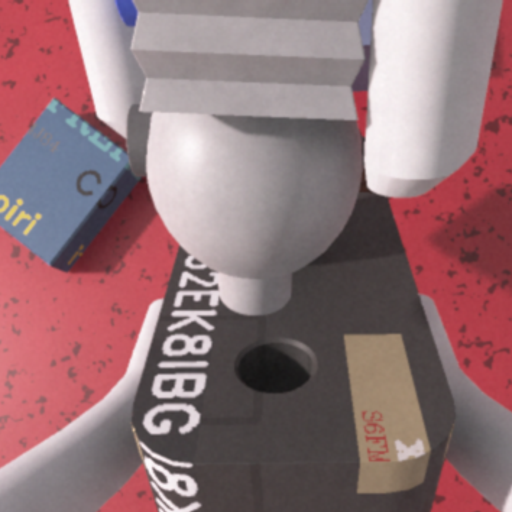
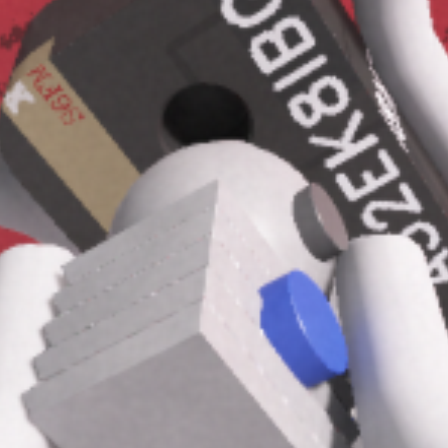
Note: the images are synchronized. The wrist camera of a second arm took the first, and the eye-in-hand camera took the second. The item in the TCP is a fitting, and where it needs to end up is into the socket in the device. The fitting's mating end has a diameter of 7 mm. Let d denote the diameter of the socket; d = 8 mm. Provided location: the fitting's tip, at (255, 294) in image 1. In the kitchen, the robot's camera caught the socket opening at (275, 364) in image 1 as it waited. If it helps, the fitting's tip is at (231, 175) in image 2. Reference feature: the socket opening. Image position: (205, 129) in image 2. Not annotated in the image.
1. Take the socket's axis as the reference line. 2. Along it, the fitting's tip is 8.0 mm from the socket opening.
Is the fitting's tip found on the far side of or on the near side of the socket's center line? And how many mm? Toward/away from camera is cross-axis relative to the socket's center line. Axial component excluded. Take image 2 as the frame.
far side, 0.2 mm

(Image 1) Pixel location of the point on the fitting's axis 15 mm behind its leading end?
(255, 142)

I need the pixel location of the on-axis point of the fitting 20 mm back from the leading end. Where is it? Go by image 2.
(214, 316)

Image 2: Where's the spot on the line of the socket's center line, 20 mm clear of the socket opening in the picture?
(203, 251)

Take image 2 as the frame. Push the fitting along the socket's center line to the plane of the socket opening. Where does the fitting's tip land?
(230, 130)

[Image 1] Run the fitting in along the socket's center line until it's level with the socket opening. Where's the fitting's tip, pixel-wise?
(259, 355)

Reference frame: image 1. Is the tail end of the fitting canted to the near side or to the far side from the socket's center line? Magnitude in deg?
near side, 2°

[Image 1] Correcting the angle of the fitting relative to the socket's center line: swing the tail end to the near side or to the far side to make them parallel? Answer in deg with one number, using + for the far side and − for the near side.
2
